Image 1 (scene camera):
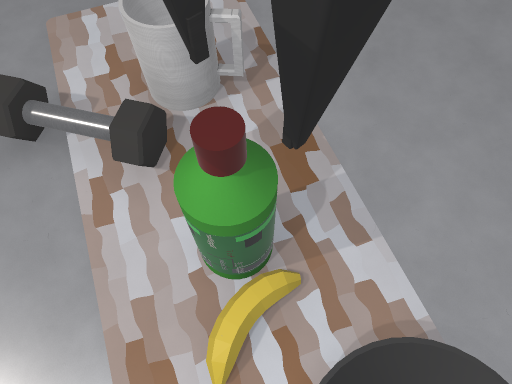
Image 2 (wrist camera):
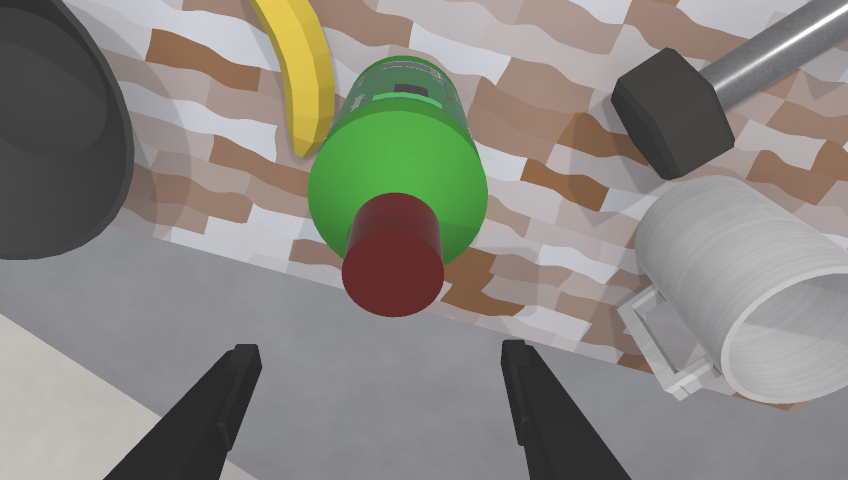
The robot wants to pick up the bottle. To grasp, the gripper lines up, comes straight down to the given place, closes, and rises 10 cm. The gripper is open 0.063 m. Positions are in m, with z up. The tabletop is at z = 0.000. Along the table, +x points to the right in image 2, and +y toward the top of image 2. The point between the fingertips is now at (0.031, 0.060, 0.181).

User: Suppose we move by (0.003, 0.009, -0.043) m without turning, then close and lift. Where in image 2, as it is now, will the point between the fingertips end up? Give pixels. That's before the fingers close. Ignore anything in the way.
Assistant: (396, 243)

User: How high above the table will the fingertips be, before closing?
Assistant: 0.138 m

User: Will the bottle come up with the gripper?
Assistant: Yes

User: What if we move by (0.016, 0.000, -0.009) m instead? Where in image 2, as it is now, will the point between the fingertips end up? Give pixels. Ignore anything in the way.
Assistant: (442, 331)
